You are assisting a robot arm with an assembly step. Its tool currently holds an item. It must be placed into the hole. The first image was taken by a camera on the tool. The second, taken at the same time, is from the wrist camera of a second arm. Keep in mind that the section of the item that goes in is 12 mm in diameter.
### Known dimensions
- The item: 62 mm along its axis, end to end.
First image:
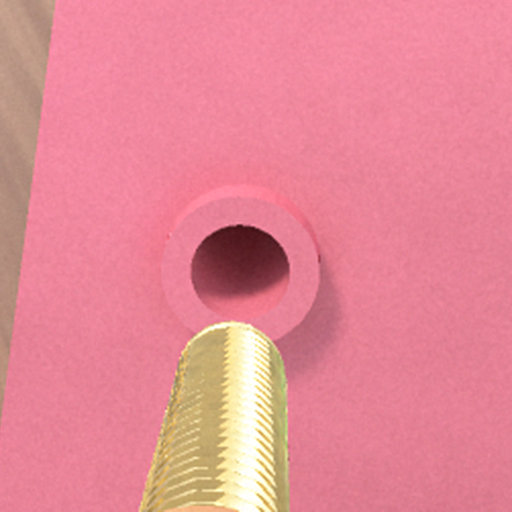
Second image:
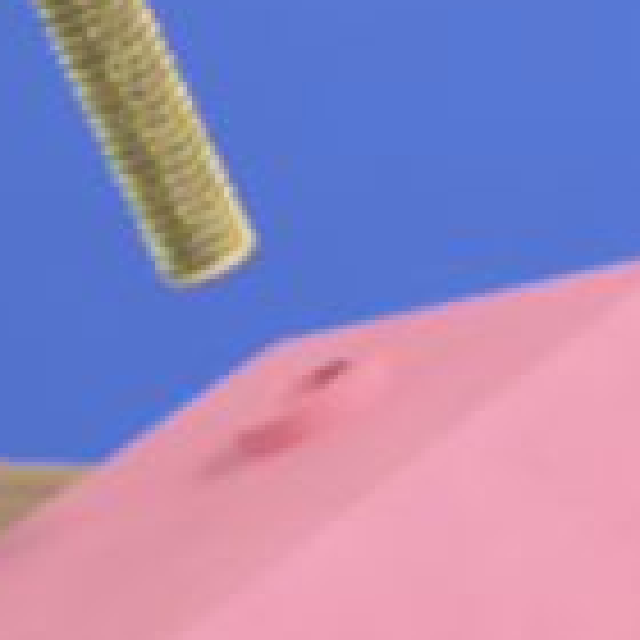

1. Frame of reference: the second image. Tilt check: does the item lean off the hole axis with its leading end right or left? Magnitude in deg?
left, 5.0°
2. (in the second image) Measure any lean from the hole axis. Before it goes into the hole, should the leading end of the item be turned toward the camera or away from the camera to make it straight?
toward
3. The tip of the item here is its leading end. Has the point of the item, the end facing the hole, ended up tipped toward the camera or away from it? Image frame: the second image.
Away from it
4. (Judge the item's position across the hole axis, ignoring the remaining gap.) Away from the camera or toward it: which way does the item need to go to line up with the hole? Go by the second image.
toward
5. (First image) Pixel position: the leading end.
(230,375)
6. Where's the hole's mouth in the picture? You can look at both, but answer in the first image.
(240,272)
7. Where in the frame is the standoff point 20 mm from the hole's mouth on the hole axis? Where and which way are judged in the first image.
(226,358)
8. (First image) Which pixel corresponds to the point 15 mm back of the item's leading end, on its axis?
(224,431)
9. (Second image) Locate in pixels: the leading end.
(209,261)
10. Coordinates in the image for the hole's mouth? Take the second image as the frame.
(303,387)
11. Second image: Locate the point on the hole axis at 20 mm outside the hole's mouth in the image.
(218,240)
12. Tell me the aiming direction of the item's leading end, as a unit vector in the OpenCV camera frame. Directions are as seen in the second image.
[0.34, 0.88, 0.34]
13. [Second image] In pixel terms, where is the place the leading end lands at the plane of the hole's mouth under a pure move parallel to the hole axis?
(286,393)
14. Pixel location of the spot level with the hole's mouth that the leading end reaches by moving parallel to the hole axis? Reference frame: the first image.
(242,295)
